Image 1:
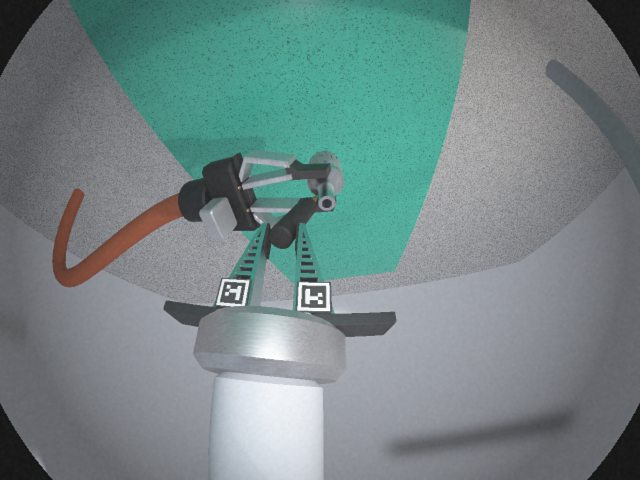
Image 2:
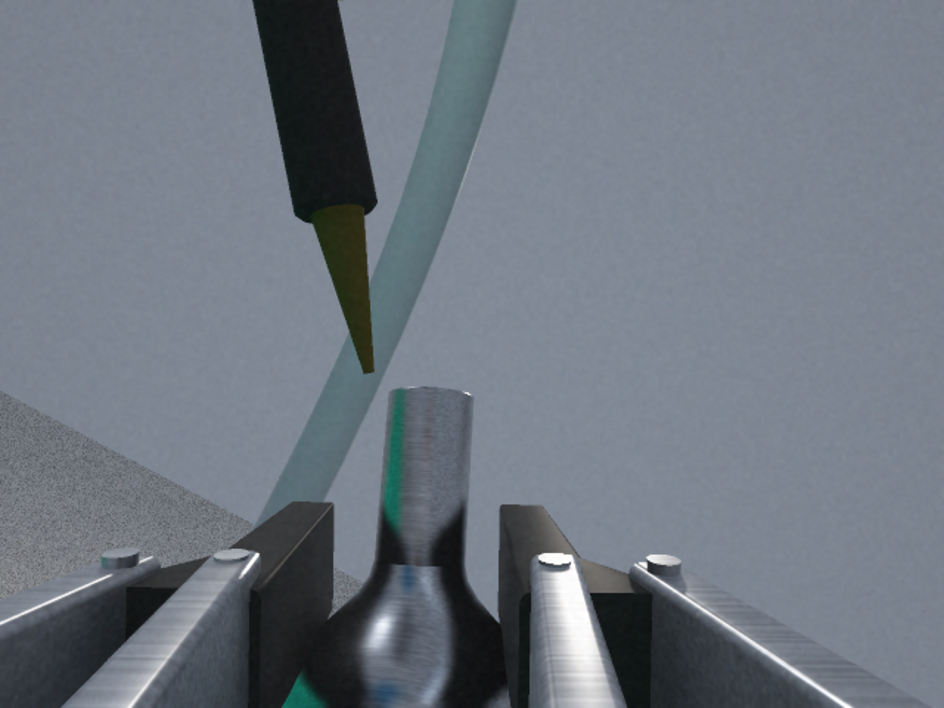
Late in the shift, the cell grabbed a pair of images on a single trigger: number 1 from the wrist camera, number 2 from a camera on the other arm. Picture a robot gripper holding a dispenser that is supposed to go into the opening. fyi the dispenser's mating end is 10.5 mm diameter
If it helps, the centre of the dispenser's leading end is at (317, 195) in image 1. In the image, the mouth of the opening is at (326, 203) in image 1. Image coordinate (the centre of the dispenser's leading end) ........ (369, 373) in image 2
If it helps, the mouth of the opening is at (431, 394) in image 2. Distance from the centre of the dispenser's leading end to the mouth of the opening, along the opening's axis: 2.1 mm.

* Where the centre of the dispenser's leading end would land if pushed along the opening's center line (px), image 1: (317, 194)
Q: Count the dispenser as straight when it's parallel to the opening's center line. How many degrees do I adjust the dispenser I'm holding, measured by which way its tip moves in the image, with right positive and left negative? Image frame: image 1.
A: -13°
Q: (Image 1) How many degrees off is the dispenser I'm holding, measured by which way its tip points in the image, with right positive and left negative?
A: 13°
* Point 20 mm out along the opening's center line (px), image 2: (438, 302)
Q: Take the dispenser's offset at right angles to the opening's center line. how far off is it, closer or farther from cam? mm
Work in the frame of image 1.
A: closer, 10.6 mm
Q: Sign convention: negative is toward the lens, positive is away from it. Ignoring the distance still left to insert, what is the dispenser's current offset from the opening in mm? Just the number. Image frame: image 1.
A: -10.6
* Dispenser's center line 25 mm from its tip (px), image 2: (344, 248)
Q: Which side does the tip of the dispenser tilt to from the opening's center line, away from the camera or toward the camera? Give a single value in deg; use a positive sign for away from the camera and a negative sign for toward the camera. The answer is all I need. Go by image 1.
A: 13
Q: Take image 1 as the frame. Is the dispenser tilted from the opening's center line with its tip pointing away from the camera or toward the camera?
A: Away
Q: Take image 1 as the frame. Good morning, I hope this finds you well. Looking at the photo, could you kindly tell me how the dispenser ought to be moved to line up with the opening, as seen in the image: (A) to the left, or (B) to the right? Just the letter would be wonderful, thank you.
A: B
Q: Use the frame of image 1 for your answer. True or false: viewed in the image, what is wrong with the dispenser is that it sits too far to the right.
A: False
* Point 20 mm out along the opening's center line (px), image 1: (327, 214)
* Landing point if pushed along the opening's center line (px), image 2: (368, 383)
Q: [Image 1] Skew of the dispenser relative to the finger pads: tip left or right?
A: Right
